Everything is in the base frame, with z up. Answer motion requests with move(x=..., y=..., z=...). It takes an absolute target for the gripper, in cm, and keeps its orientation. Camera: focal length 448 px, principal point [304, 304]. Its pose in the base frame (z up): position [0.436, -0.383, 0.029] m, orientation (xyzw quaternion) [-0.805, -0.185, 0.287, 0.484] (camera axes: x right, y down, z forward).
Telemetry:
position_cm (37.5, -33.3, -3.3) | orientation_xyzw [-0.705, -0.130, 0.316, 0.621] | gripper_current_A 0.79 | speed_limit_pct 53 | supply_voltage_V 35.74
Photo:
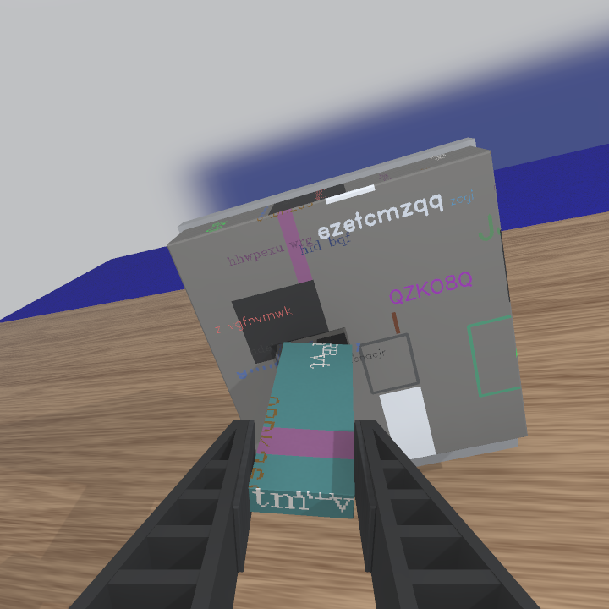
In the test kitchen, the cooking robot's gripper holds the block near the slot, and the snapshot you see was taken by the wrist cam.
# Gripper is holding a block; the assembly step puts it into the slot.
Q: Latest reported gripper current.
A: 0.79 A

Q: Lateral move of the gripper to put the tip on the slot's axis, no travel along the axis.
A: move(x=37.3, y=-33.4, z=-3.3)
